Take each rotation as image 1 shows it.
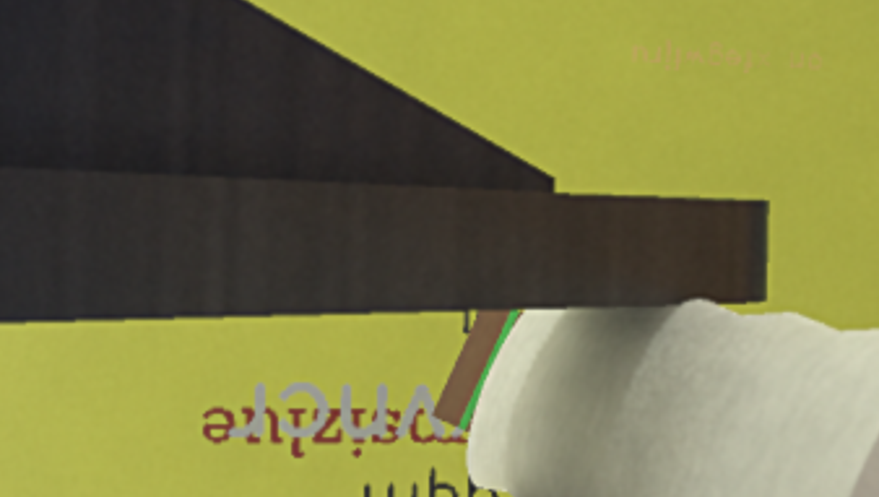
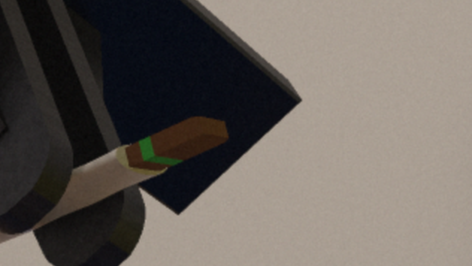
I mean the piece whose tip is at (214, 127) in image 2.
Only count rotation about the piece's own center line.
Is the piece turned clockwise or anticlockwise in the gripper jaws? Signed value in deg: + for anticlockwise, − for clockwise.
-24
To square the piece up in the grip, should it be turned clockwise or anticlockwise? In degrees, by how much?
24° anticlockwise
